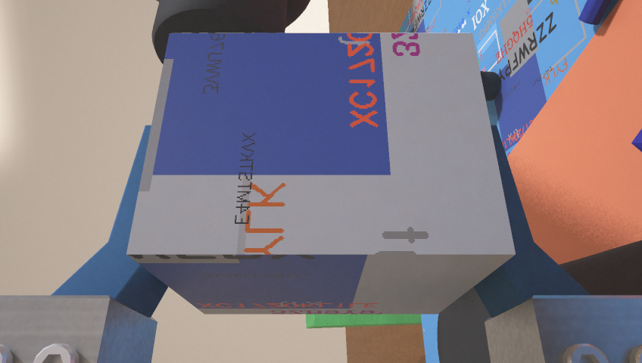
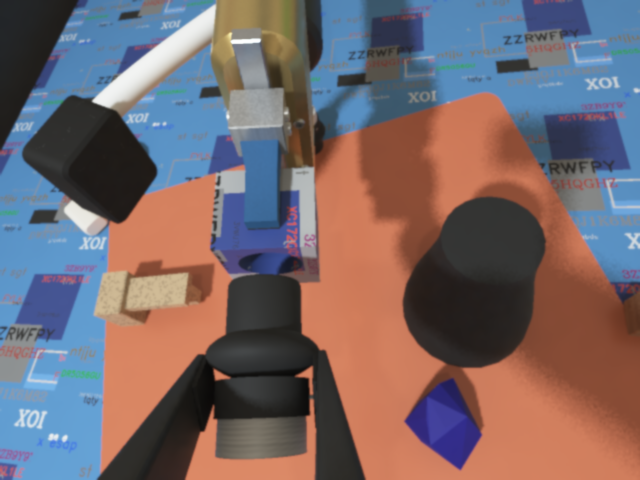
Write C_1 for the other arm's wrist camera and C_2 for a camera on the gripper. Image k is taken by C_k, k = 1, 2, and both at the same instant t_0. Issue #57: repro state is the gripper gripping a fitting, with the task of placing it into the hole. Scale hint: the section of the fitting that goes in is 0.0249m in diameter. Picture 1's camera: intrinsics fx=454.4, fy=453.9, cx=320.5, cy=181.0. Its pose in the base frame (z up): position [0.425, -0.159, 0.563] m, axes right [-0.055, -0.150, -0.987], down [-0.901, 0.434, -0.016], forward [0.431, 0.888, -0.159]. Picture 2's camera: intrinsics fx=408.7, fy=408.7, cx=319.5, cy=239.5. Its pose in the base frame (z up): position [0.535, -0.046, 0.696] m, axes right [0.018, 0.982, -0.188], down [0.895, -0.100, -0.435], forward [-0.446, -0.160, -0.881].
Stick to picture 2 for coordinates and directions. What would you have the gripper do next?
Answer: Move the fitting 0.20 cm right and 1.53 cm farther from the camera. Then guide it straight in.
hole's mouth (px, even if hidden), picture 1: (296, 110)
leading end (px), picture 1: (218, 56)
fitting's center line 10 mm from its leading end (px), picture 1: (224, 18)
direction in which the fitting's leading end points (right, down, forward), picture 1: [-0.02, 0.90, -0.44]
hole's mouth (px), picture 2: (270, 264)
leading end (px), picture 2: (265, 284)
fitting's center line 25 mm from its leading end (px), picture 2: (263, 359)
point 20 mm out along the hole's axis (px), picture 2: (269, 315)
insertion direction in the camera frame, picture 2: [-0.03, -0.92, 0.40]
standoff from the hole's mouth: 1.28 cm
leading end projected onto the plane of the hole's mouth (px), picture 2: (265, 249)
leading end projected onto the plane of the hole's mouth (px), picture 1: (211, 111)
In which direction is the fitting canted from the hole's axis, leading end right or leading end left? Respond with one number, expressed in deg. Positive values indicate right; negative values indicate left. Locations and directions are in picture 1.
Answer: -1.3
